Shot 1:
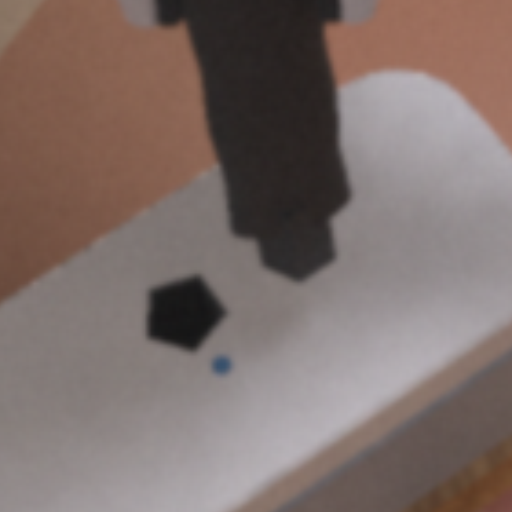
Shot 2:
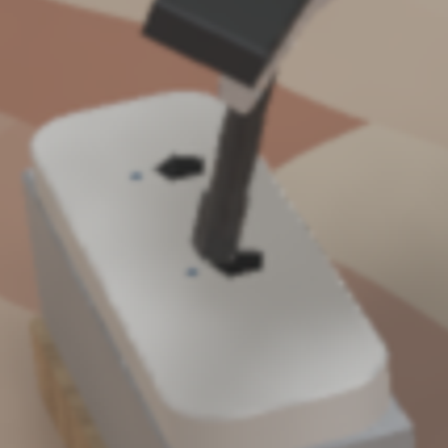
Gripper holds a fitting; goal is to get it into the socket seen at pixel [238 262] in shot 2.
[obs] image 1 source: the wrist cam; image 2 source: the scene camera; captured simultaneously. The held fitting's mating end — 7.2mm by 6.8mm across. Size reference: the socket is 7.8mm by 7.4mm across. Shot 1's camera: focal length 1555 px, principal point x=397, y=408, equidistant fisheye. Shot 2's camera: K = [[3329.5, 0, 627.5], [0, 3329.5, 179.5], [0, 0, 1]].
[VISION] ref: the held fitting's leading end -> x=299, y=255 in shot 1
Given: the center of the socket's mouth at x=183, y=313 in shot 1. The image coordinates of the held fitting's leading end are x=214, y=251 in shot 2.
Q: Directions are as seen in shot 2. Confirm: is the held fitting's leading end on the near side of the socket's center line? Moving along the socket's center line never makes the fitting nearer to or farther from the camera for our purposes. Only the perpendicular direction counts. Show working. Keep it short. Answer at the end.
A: Shot 2: tip at x=214, y=251, socket at x=238, y=262
Shot 1: tip at x=299, y=255, socket at x=183, y=313
Let g be the gap along the axis, d the offset away from shot 2's camera, and s the offset to the right in shot 2
s ≈ -3.3 mm
In shot 2 it looks 1.9 mm out along the axis: 0.85 g + 0.53 d = 1.9
In shot 1 it looks 12.3 mm across the axis (right is positive): -1.0 d - 0.02 s = 12.3
Solving: g = 9.9 mm, d = -12.2 mm
=> yes

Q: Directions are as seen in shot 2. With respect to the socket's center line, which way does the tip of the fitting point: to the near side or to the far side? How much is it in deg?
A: far side, 3°

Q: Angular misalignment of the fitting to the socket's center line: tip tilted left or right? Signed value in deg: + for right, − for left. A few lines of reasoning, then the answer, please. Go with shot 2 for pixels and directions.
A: Tip at x=214, y=251
20 mm back along its center line: x=240, y=137
If it were straight, that would be at x=201, y=133
The difference has a component of 38.3 px right
At about 7.06 px/mm, that's 38.3 / 7.06 = 5.4 mm
Its top leans asin(5.4 / 20) = 16° that way, so its tip points left
=> -16

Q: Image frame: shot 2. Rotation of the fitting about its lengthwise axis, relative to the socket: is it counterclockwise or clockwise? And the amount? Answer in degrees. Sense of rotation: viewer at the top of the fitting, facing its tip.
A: clockwise, 13°

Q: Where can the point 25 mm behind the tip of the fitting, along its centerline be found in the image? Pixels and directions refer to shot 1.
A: x=263, y=59

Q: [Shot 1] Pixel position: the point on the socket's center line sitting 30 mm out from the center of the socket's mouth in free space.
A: x=133, y=170

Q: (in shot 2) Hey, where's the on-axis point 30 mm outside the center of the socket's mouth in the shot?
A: x=220, y=89

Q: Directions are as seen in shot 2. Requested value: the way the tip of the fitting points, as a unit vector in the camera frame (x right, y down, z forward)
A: [-0.25, 0.83, 0.51]

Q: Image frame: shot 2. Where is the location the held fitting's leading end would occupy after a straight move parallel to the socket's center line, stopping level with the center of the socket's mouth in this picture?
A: x=220, y=308

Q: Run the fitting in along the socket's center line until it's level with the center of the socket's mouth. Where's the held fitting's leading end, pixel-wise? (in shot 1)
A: x=306, y=298

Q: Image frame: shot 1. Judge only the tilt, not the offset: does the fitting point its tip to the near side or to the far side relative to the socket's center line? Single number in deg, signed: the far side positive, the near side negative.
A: -16

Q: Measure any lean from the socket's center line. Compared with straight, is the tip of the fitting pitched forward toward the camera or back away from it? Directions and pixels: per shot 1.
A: The tip is pitched forward toward the camera.
